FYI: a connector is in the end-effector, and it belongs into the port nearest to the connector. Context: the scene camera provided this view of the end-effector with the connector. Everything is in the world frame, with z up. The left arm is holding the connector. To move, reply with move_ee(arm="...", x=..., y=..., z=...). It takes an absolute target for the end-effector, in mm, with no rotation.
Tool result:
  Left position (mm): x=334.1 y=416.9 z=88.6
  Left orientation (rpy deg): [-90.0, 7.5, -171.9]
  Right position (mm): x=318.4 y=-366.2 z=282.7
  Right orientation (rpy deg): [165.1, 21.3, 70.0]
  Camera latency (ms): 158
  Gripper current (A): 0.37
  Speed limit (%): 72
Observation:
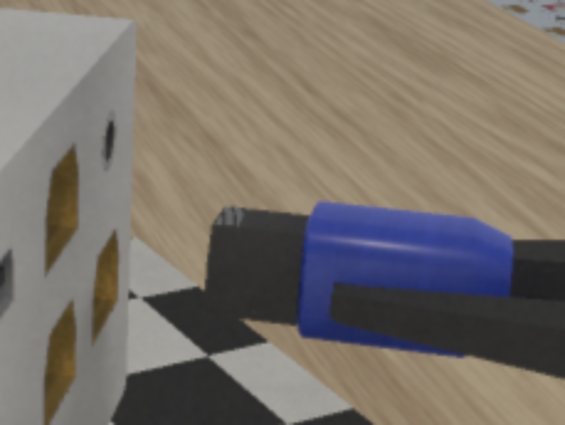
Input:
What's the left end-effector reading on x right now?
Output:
334.1 mm
